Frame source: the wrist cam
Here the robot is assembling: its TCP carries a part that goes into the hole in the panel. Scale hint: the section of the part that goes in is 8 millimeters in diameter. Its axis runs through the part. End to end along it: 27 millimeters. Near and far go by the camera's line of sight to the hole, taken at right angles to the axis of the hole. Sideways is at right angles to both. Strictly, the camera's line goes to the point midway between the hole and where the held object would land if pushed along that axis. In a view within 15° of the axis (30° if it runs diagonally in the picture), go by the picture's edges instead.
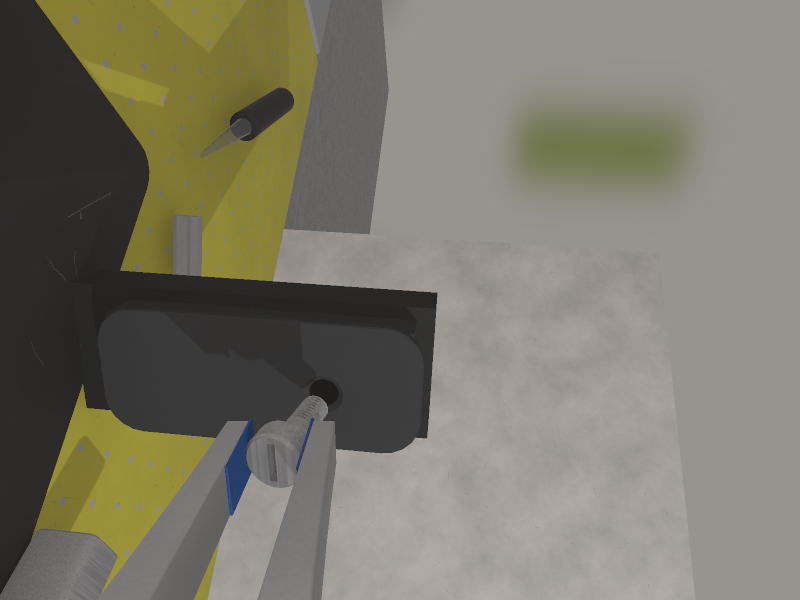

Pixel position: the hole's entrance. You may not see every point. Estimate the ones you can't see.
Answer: (322,394)
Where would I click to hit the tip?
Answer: (315,407)
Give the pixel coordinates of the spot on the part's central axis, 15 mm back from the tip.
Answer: (293,435)
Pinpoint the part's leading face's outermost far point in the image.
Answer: (310,417)
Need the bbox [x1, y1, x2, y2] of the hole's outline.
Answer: [308, 381, 337, 408]
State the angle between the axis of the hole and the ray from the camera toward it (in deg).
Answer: 31
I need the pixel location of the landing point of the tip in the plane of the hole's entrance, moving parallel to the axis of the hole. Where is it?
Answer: (322,393)
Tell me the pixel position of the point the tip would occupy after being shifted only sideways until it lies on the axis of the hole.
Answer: (316,408)
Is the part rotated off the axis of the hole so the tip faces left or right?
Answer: Right
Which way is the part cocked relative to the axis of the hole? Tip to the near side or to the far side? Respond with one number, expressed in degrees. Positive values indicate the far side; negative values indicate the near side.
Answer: -4
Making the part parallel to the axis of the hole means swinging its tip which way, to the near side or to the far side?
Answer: Far side
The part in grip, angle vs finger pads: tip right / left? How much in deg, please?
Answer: 14 degrees right
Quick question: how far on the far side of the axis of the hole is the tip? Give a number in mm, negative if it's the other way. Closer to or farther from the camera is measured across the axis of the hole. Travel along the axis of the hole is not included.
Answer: -0.2
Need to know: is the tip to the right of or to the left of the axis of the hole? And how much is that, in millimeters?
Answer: 0.3 mm left
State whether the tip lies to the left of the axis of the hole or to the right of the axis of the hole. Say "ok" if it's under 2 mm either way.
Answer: ok
